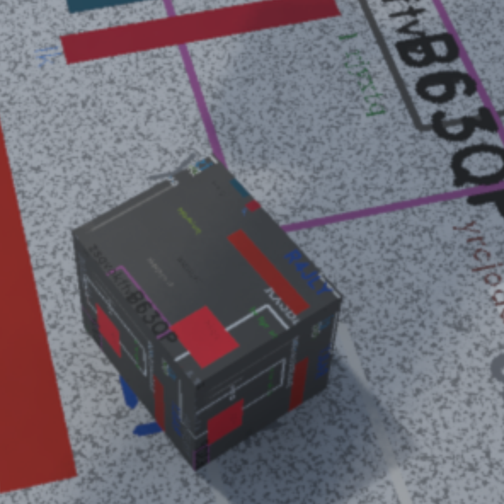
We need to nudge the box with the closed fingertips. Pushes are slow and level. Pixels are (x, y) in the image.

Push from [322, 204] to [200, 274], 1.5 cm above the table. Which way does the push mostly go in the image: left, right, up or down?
left

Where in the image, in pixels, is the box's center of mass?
[204, 312]

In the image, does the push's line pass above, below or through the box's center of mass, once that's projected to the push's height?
Above it

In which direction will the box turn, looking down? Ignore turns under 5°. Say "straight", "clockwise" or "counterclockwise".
counterclockwise
